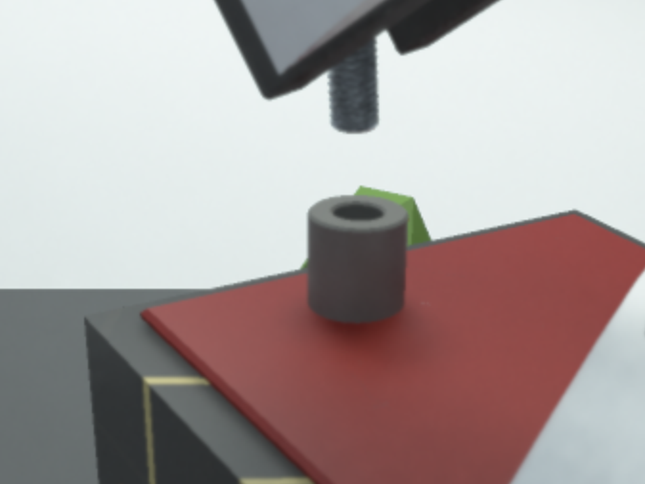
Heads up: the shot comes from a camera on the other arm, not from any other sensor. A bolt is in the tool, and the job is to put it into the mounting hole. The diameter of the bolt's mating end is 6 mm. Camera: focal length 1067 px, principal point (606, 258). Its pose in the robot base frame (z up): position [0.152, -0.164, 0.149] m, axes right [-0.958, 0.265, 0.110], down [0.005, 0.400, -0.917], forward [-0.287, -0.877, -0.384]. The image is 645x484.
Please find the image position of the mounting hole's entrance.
(358, 210)
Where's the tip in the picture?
(354, 123)
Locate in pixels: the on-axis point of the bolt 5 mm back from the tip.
(353, 85)
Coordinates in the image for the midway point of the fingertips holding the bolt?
(325, 16)
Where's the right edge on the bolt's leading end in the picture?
(379, 123)
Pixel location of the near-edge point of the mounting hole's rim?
(358, 220)
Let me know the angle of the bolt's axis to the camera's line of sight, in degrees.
64°
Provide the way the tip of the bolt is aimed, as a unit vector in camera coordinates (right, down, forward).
[-0.09, 0.84, 0.54]
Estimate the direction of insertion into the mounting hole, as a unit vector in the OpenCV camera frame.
[-0.11, 0.92, 0.38]
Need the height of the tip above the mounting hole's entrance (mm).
15.9 mm
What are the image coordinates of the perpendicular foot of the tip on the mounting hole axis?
(361, 97)
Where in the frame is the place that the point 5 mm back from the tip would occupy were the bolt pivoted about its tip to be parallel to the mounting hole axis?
(355, 83)
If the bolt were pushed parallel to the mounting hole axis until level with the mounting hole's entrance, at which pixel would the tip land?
(352, 245)
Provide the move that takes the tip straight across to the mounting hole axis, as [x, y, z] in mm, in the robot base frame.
[-1.5, -12.0, 0.0]
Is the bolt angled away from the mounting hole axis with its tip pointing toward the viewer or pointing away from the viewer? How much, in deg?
away, 10°
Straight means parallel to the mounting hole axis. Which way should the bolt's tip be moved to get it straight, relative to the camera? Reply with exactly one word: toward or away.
toward
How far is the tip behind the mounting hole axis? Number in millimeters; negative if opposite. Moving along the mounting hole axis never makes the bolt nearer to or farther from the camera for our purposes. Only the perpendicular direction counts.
-12.1
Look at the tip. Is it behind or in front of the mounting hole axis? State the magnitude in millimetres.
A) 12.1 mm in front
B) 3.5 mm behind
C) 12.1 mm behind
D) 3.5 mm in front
A
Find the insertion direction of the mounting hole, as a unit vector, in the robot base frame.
[0.00, 0.00, -1.00]
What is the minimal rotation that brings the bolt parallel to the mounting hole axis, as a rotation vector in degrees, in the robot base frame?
[9, -4, 0]
